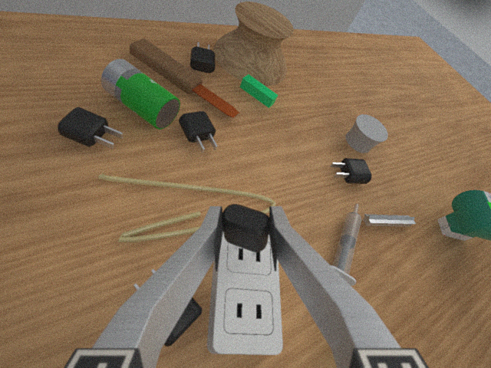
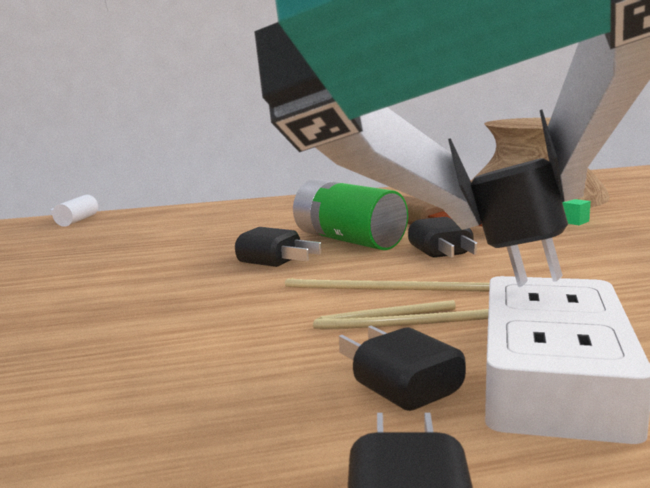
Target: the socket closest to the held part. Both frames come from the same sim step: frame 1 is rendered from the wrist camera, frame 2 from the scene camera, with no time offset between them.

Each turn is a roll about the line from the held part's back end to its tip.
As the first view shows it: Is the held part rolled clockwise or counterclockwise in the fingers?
clockwise

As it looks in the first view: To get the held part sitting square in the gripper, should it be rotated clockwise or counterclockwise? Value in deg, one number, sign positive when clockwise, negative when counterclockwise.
-21

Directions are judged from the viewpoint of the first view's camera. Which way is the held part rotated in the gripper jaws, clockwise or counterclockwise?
clockwise

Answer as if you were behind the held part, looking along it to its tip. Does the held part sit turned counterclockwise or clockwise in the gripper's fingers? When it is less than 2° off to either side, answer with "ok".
clockwise
